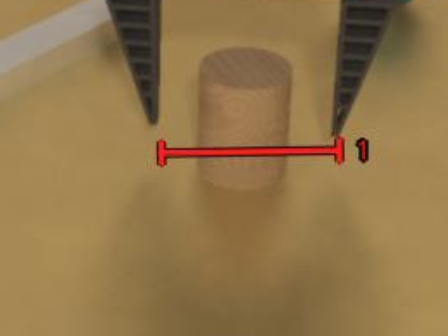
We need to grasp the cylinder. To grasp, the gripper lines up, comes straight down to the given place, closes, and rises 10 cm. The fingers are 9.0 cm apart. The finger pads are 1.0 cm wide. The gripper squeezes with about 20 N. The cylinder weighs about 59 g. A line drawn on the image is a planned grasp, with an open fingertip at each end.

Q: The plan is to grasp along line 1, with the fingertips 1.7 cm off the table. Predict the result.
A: It's held firmly, and lifts cleanly.
